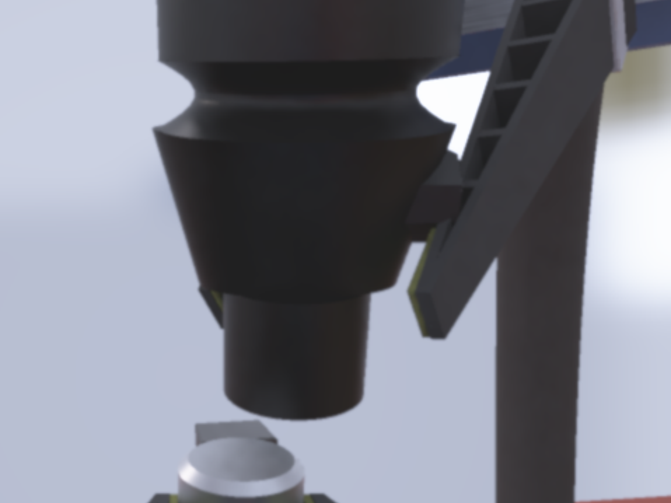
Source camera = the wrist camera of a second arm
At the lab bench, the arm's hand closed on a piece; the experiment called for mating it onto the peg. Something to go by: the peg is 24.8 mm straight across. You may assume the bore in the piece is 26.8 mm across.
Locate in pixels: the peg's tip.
(241, 458)

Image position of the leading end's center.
(292, 390)

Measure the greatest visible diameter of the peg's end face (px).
106

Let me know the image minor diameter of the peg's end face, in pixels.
44

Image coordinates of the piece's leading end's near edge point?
(293, 421)

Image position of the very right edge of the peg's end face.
(294, 460)

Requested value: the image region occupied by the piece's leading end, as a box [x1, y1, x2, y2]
[224, 364, 363, 421]

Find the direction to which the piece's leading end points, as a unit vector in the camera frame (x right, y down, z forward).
[0.02, 0.92, 0.39]

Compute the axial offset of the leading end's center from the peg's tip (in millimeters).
6.2

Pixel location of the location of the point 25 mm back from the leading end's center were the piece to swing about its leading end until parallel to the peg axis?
(297, 278)

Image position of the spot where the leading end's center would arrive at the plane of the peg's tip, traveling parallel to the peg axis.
(291, 417)

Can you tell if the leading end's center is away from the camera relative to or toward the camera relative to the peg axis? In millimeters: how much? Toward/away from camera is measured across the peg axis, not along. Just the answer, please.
23.3 mm away

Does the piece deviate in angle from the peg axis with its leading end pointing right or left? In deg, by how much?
1° right

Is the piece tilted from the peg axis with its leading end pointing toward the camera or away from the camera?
Away

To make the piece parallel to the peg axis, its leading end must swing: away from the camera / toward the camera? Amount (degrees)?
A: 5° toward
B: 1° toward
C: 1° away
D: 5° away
A

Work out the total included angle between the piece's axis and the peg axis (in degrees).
5
